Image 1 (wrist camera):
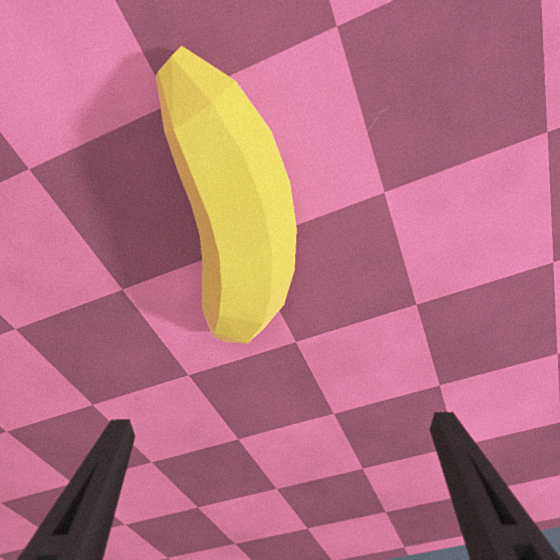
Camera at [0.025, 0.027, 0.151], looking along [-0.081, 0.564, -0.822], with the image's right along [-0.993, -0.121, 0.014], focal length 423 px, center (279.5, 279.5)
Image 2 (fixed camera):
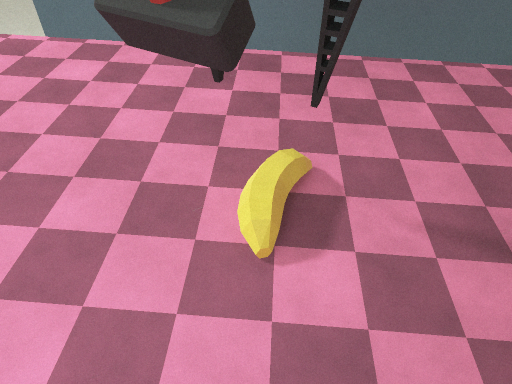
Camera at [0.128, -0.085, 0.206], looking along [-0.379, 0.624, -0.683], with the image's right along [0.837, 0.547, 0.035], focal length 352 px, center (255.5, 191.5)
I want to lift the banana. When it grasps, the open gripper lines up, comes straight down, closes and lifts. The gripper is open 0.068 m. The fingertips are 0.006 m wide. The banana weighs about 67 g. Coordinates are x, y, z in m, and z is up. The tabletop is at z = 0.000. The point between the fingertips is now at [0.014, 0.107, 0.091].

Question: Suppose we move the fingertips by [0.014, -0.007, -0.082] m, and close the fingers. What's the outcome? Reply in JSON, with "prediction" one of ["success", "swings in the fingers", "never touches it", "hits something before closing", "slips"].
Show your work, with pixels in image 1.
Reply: Open fingertips: [153, 227] and [335, 223]
Their height above the table: 0.010 m
Way in: clear.
The fingers overlap it by 0.021 m from their tips.
Width at the pads: 0.035 m
Once gripped, the pads press on it head-on.
Weight: about 67 g
Center of mass: [236, 230], 0.004 m horizontally from the middle of where it's gripped
The pads can hold that.
Answer: {"prediction": "success"}

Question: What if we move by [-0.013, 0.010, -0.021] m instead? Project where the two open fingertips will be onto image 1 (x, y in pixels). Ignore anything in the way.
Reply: [201, 388] and [440, 382]

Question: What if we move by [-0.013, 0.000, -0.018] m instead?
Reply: [199, 373] and [457, 367]

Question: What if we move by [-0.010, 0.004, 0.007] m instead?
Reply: [174, 466] and [480, 459]

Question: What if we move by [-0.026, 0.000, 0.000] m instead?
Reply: [246, 434] and [539, 428]
